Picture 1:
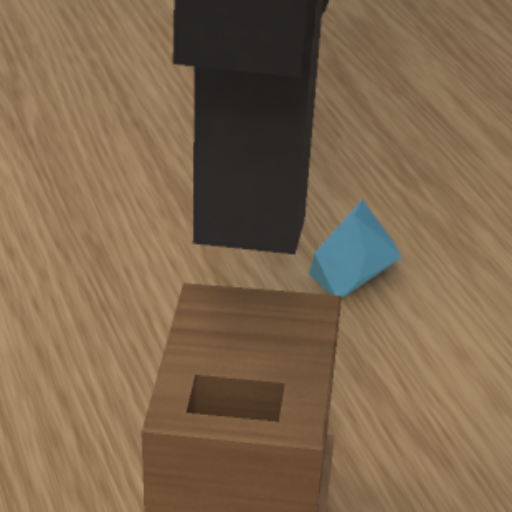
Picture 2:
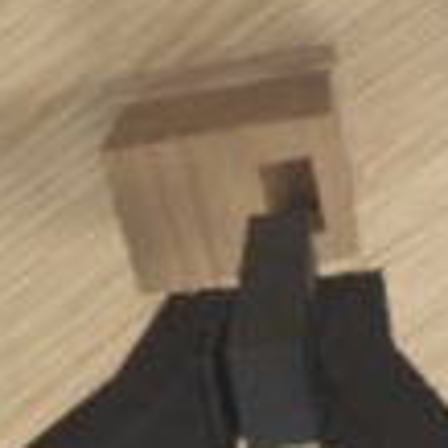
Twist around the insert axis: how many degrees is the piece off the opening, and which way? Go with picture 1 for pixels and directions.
3°, clockwise
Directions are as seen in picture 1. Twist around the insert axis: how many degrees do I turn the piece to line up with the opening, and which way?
3°, counterclockwise
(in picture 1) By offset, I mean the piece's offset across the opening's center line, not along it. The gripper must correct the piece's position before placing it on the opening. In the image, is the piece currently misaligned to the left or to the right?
To the right
